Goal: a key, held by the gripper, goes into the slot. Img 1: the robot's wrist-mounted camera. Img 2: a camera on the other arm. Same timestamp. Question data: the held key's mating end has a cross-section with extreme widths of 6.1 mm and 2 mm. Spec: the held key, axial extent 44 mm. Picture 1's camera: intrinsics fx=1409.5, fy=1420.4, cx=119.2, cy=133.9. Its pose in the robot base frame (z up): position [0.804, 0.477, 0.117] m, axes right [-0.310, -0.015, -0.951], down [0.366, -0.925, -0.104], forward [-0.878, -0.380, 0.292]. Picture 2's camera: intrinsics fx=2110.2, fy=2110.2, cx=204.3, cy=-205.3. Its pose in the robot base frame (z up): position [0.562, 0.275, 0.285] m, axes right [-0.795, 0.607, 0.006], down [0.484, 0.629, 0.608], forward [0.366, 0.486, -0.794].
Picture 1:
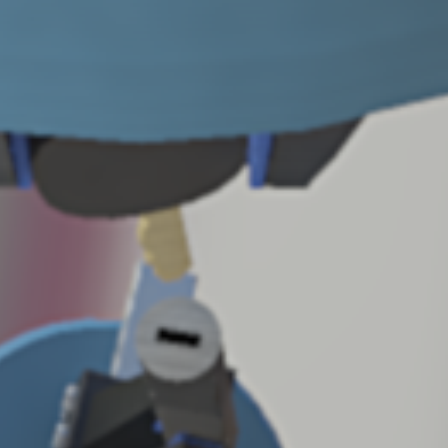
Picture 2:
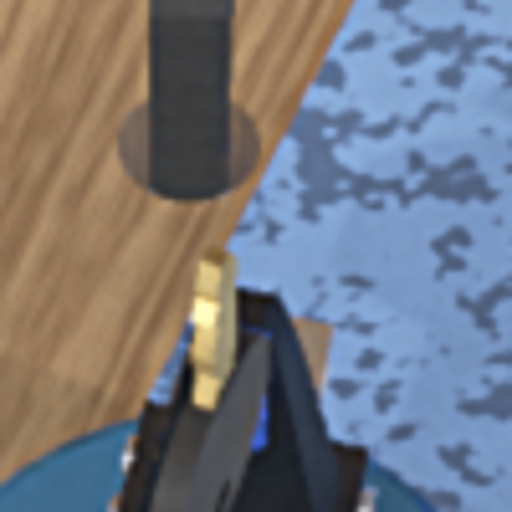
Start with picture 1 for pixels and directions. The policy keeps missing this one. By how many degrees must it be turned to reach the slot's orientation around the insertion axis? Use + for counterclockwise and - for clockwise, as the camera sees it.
-23°
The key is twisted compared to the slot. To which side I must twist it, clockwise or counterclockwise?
Clockwise
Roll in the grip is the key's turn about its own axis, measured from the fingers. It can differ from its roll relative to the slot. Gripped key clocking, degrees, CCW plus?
+10°
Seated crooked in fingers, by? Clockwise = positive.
-10°
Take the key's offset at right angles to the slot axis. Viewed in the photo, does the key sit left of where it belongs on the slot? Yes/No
No
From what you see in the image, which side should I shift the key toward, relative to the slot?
The left
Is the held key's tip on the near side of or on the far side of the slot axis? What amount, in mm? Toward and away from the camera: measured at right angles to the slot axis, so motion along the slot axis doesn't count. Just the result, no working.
2.2 mm to the far side
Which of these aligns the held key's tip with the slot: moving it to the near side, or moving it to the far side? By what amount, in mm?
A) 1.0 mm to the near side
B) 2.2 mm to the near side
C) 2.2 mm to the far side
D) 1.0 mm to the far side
B
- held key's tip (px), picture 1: [171, 274]
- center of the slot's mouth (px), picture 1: [178, 337]
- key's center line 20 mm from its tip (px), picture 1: [153, 203]
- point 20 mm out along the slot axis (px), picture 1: [163, 278]
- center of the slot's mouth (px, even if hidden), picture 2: [189, 144]
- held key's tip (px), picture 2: [214, 256]
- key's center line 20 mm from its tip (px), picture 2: [211, 383]
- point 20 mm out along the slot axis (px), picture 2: [186, 285]
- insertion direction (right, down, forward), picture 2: [0.02, -0.74, -0.67]
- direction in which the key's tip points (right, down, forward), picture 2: [0.01, -0.75, -0.66]
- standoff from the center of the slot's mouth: 15.8 mm
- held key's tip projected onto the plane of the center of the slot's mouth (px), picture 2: [218, 144]
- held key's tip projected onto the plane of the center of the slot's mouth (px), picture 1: [182, 321]
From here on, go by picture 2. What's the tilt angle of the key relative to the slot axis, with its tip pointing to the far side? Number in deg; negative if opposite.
0
